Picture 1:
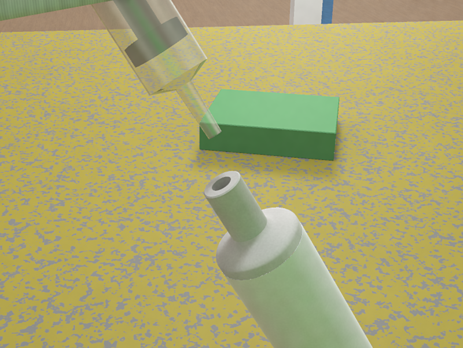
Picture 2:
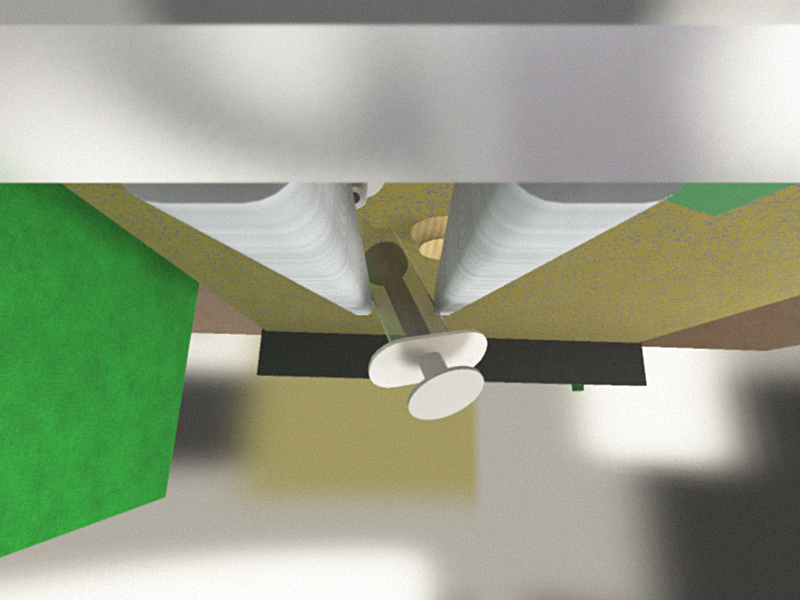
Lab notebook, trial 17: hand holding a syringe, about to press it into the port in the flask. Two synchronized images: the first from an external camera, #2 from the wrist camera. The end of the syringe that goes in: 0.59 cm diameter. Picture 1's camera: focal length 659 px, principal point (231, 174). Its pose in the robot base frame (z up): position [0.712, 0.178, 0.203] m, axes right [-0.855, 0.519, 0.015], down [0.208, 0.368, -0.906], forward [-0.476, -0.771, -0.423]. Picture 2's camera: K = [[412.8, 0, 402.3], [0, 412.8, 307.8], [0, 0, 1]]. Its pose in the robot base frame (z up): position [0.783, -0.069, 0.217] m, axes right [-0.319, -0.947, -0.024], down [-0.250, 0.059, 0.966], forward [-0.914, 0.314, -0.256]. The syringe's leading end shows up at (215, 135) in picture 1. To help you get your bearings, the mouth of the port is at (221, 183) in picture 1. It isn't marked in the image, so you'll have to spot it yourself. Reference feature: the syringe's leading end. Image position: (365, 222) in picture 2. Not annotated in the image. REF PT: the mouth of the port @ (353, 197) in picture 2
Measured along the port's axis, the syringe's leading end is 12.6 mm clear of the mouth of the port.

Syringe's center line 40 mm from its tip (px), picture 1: (145, 25)
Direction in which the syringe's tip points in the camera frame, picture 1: [0.53, 0.83, 0.15]
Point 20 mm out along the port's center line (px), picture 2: (349, 220)
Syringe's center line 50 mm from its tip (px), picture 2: (395, 287)
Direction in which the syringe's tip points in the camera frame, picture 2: [-0.31, -0.67, 0.68]
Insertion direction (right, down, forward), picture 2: [0.00, -0.72, 0.69]
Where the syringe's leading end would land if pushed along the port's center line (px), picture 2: (366, 208)
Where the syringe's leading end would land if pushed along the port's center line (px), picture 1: (233, 165)
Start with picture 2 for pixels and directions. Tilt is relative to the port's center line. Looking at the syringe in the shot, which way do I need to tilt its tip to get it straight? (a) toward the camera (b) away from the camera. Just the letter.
a
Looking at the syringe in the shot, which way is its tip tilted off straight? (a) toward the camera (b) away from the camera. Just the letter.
b
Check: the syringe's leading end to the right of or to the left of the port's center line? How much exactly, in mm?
Right, 7.5 mm
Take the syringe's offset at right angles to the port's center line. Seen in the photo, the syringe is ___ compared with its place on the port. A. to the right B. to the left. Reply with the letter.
A
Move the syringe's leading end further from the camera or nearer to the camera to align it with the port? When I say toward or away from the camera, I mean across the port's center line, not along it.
Nearer
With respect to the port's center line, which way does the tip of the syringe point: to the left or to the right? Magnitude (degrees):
Left, 17.5°
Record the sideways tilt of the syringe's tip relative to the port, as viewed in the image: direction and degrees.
Left, 17.5°
